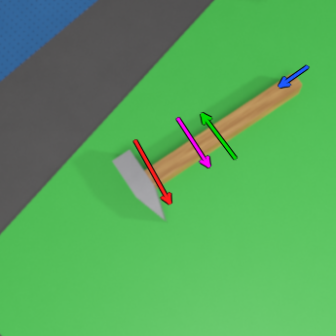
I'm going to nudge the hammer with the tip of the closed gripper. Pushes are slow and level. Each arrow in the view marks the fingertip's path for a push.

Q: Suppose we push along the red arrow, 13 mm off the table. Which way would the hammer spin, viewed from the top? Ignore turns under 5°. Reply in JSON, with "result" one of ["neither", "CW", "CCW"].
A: {"result": "CW"}
